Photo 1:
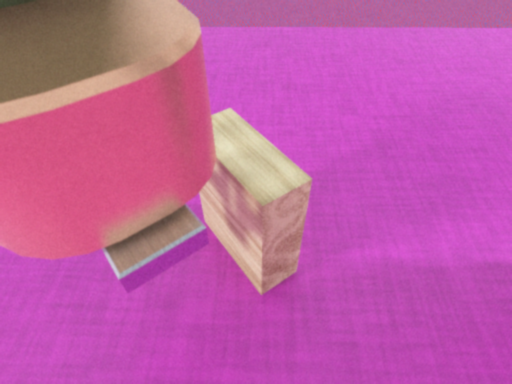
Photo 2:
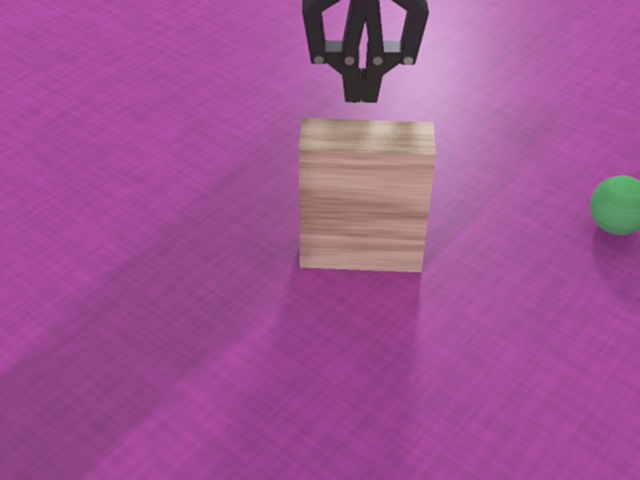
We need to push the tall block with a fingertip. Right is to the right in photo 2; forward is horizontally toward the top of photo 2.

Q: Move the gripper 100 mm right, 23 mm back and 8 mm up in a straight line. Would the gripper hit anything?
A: No.
